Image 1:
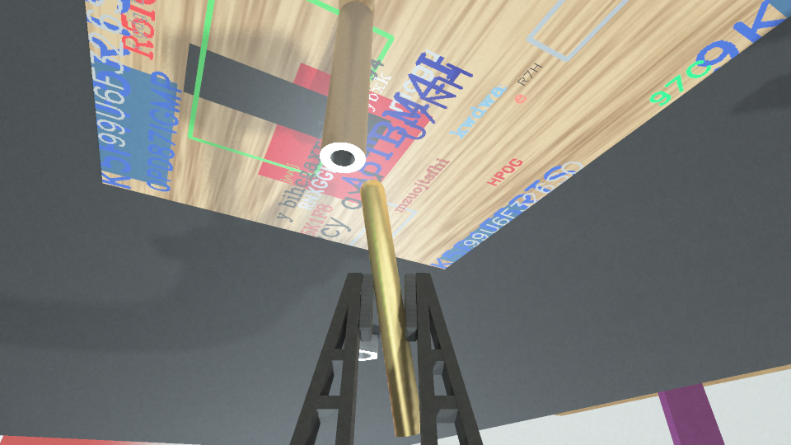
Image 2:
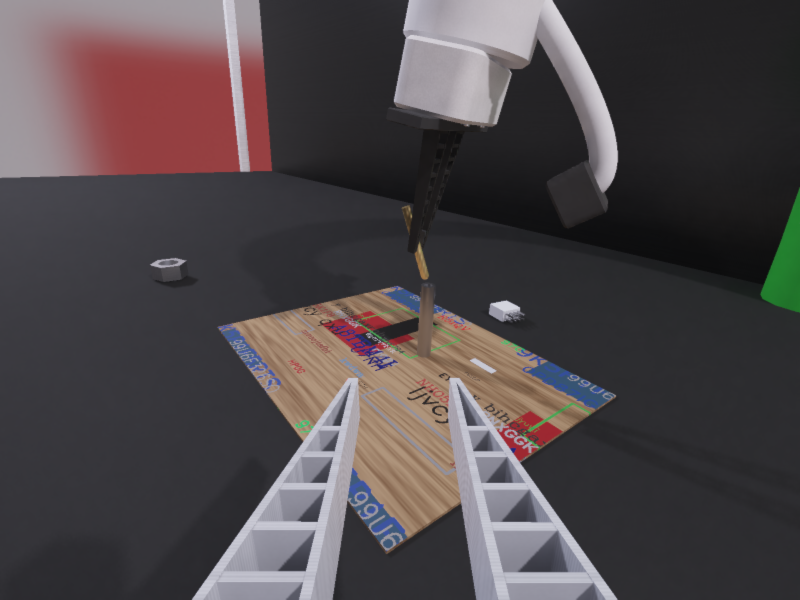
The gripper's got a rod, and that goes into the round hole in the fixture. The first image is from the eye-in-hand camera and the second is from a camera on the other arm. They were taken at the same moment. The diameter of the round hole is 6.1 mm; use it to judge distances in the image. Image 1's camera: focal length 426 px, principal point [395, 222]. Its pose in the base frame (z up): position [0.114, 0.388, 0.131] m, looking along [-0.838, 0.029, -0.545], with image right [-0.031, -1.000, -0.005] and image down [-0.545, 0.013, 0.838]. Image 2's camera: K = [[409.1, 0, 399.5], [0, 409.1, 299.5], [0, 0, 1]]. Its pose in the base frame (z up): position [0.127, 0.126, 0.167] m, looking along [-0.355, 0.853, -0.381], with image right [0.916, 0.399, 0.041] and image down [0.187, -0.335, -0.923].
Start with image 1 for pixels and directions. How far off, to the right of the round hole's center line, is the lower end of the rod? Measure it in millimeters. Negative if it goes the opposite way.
7.1
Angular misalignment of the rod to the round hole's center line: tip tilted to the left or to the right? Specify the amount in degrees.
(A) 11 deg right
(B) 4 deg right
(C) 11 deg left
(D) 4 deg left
C
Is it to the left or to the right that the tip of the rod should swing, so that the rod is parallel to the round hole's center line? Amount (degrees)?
11 deg right
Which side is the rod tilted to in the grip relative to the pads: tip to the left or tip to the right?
Left
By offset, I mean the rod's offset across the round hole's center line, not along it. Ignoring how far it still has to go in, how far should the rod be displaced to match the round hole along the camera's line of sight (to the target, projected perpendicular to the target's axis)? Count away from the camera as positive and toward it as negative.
+1.1 mm
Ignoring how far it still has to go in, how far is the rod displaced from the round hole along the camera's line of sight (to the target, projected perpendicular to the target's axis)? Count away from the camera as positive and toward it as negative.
-1.1 mm
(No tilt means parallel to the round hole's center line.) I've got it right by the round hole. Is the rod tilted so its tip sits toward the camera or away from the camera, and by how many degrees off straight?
Tip toward the camera, 15°
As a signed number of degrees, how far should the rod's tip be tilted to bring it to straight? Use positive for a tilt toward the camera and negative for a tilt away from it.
-15°
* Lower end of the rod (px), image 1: [370, 180]
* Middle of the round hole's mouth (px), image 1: [342, 158]
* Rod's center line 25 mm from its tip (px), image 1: [386, 284]
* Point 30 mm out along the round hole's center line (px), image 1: [332, 267]
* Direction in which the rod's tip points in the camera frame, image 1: [-0.16, -0.94, 0.29]
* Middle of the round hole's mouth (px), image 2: [428, 285]
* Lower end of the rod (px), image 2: [425, 279]
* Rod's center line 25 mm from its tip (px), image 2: [417, 247]
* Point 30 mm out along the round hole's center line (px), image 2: [431, 246]
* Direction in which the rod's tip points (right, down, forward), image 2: [0.28, 0.88, 0.40]
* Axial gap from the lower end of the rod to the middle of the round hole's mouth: 7.1 mm
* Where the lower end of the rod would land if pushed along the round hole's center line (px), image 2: [425, 288]
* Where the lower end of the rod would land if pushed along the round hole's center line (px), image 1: [371, 157]
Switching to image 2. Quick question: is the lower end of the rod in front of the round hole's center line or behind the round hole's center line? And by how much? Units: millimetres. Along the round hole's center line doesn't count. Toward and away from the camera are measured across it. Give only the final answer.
6.8 mm in front
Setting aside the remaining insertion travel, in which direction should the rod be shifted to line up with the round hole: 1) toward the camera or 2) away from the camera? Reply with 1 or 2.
2
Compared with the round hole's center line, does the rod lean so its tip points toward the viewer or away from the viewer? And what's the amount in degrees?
3 deg away
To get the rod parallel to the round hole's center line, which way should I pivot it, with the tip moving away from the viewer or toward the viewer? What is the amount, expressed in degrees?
3 deg toward
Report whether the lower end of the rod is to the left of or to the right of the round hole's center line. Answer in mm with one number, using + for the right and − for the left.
-2.3
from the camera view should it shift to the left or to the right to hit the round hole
to the right
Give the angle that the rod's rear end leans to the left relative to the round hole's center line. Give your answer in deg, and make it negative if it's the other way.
18
